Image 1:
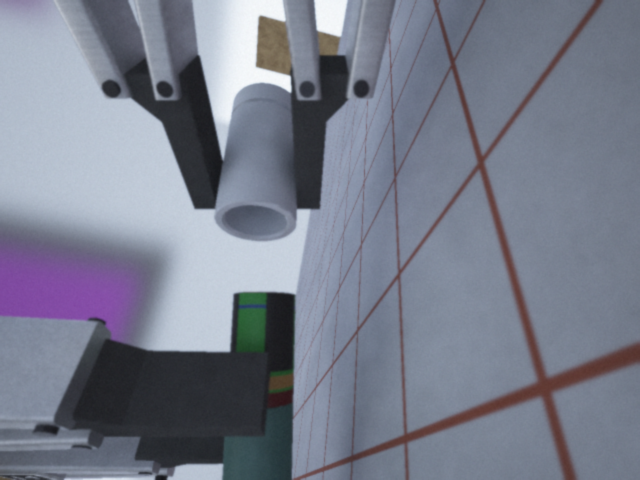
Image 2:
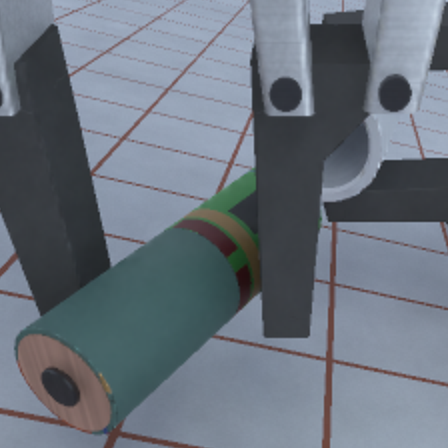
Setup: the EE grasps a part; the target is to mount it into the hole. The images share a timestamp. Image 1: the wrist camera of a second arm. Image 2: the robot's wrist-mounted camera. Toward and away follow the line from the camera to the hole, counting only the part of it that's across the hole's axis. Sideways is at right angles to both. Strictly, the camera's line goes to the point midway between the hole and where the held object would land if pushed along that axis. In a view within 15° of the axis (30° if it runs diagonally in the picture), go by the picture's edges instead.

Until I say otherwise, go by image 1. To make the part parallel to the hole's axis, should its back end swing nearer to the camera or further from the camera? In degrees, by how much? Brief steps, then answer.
If it were straight, the part would be seen about 72° from end-on
It's seen about 86° from end-on
Its back end leans 86 - 72 = 14° further from the camera, so its tip points nearer to the camera
Answer: 14° nearer
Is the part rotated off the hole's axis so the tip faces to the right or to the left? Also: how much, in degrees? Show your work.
Tip at x=264, y=293
50 mm back along its center line: x=258, y=457
If it were straight, that would be at x=251, y=468
The difference has a component of 7.3 px to the right
At about 3.48 px/mm, that's 7.3 / 3.48 = 2.1 mm
Its back end leans asin(2.1 / 50) = 2° that way, so its tip points to the left
Answer: 2° left
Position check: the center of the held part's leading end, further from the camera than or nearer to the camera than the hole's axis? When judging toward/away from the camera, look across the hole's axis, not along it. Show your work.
Image 1: tip at x=264, y=293, hole at x=256, y=223
Image 2: tip at x=281, y=208, hole at x=323, y=146
Let g be the gap along the axis, d the offset away from image 1's camera, and s the offset to the right in image 1
s ≈ 5.2 mm
In image 1 it looks 23.4 mm out along the axis: 0.87 g + 0.49 d - 0.01 s = 23.4
In image 2 it looks -1.4 mm across the axis (right is positive): -0.96 d + 0.3 s = -1.4
Solving: g = 25.2 mm, d = 3.1 mm
Answer: Further
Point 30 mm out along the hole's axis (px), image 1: x=248, y=303
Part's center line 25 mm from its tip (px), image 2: x=219, y=258
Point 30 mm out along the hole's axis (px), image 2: x=292, y=200
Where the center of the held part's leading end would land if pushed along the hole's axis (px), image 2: x=307, y=162
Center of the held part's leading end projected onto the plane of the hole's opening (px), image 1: x=269, y=228
